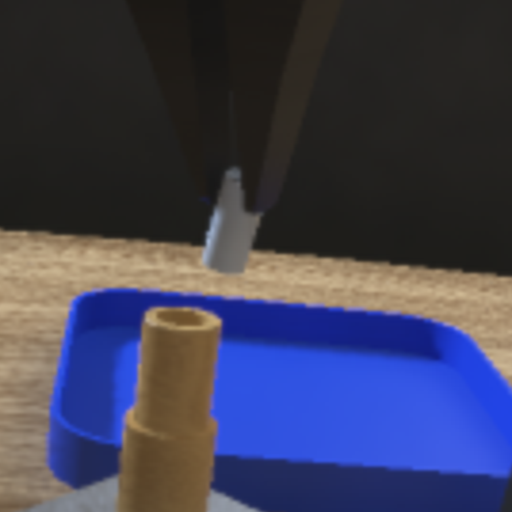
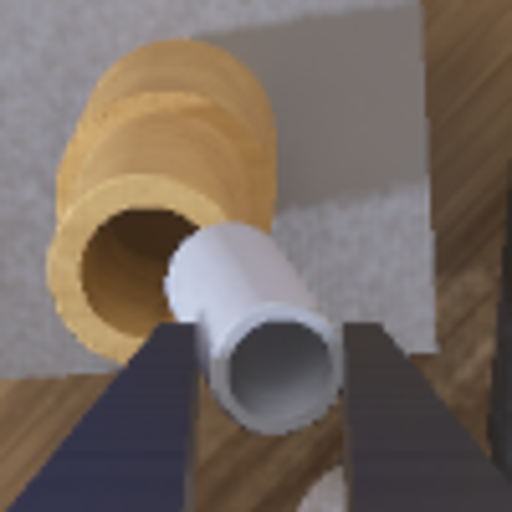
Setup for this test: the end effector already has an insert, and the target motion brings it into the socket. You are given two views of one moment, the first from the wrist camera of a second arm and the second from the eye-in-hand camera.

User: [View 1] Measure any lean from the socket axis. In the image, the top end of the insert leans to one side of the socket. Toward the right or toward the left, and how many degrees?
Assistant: Toward the right, 8°
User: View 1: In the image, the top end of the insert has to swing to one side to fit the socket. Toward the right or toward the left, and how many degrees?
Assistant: Toward the left, 8°
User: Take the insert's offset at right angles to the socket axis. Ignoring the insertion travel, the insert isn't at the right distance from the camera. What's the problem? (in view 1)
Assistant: It's too close to the camera.
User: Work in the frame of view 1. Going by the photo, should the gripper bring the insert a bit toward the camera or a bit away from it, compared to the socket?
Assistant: A bit away from the camera, 2.1 mm.
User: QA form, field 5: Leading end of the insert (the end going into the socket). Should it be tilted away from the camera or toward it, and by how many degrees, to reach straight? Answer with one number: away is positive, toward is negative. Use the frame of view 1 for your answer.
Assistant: -7°
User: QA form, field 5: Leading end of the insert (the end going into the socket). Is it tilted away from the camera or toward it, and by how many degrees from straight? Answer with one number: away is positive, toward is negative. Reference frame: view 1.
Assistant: 7°
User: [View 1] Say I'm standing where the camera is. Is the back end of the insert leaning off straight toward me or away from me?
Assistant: Toward
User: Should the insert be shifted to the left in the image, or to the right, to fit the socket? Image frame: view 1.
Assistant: It should be shifted to the left.
